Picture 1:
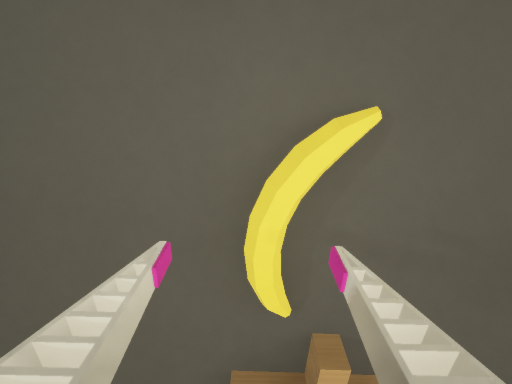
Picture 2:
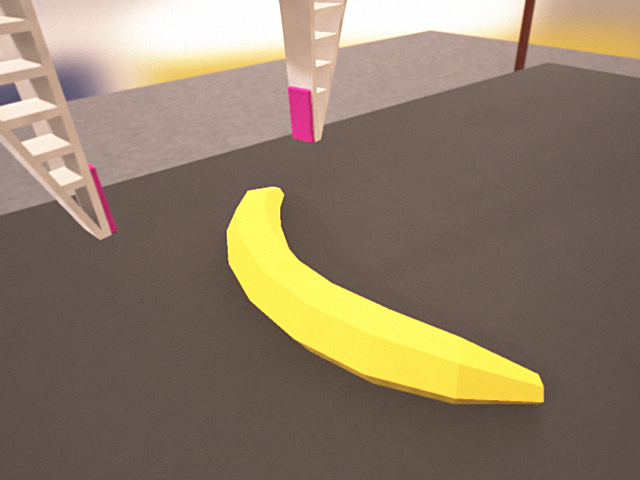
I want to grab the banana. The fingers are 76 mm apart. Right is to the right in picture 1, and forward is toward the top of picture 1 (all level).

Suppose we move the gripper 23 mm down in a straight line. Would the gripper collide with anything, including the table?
No.
